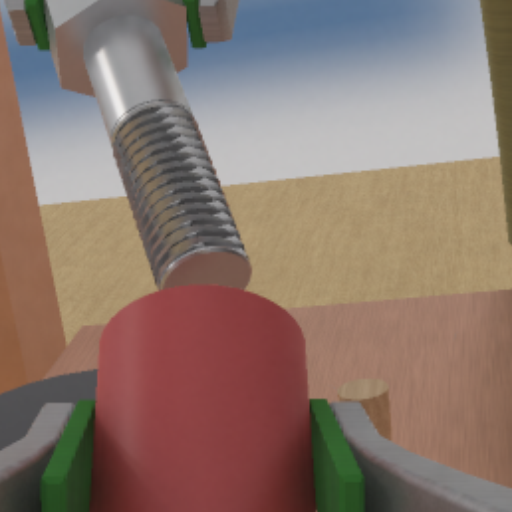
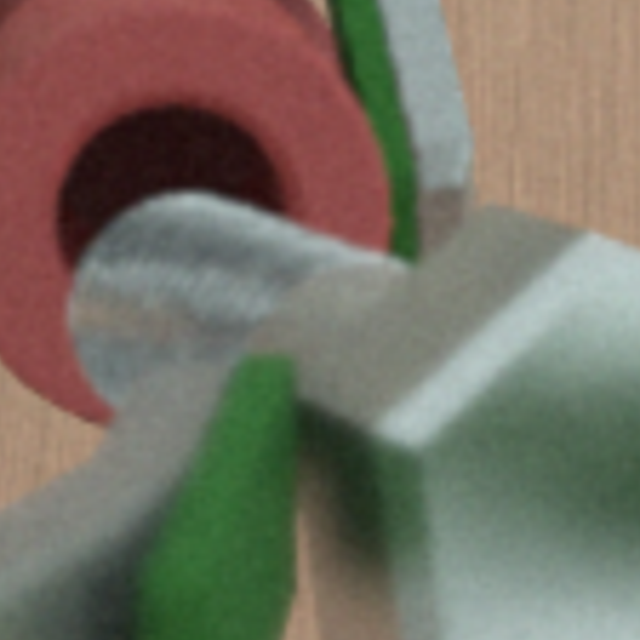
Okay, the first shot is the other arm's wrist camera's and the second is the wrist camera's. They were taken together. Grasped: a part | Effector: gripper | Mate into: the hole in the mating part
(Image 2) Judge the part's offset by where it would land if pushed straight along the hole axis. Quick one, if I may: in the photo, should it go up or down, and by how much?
Up, 3 mm
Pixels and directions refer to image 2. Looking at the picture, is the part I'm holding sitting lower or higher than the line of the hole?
lower
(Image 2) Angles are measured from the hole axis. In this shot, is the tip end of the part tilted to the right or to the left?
It's tilted to the left.
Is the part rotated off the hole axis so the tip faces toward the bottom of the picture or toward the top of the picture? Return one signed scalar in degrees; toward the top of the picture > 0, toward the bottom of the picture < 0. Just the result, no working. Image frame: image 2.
-1.0
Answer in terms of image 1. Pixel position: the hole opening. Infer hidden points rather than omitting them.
(202, 348)
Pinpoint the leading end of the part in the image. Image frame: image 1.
(206, 283)
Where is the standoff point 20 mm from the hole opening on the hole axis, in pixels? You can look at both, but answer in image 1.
(202, 217)
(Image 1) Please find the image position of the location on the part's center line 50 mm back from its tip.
(116, 30)
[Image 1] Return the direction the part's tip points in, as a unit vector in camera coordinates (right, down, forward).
[0.27, 0.71, -0.65]
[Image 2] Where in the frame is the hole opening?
(172, 221)
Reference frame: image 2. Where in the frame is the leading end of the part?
(179, 309)
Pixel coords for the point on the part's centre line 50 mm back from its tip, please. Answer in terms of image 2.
(568, 489)
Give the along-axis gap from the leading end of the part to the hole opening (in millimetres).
12 mm
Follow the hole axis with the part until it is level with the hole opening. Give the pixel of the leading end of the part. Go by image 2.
(170, 271)
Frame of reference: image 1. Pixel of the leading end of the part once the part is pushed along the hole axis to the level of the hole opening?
(207, 362)
